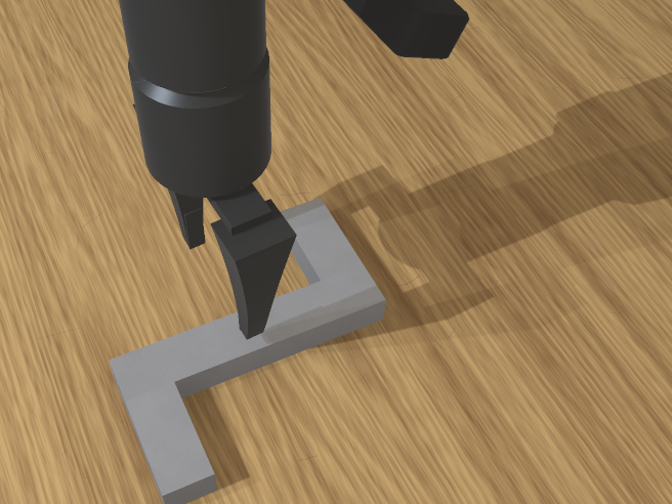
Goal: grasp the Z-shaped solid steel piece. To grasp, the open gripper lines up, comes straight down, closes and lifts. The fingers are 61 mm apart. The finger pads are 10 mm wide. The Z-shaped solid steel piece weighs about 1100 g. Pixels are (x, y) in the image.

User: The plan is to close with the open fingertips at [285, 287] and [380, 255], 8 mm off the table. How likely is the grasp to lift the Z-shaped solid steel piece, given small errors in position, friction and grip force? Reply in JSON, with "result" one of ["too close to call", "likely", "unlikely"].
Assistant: {"result": "too close to call"}
